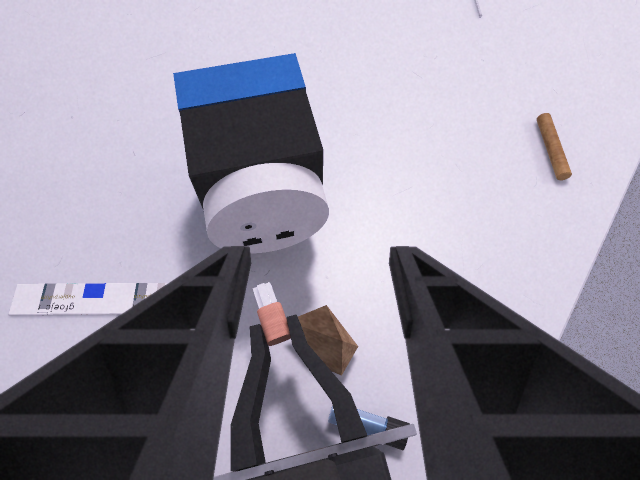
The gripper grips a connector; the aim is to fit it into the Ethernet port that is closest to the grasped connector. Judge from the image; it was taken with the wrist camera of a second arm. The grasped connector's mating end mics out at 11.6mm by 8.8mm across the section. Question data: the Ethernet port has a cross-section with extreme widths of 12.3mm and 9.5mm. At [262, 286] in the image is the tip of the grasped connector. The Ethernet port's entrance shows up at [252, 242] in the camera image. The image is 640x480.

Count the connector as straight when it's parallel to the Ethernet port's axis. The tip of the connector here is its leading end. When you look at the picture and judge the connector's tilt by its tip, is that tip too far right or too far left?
The tip is too far left.
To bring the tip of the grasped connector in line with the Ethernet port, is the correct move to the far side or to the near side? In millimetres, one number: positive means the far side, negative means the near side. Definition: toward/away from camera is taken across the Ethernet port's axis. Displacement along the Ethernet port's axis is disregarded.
+0.9
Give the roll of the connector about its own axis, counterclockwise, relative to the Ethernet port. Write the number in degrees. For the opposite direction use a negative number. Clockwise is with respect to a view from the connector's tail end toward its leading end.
+5
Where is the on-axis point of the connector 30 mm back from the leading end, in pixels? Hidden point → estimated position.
[276, 329]
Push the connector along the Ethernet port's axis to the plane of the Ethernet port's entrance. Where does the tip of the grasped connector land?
[253, 241]
